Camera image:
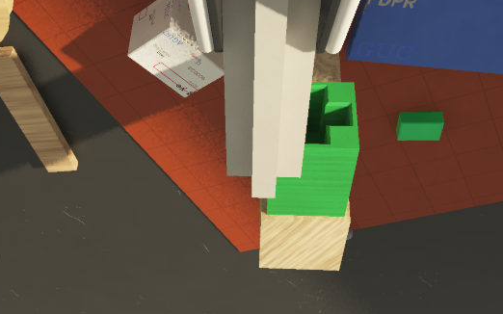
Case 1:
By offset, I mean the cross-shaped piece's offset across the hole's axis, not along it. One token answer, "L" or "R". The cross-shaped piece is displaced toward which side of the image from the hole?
L
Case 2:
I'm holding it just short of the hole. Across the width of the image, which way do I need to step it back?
To the right.
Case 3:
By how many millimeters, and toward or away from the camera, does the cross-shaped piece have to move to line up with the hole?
31.0 mm away from the camera.
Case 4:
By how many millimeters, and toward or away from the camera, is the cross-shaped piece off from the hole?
31.0 mm toward the camera.
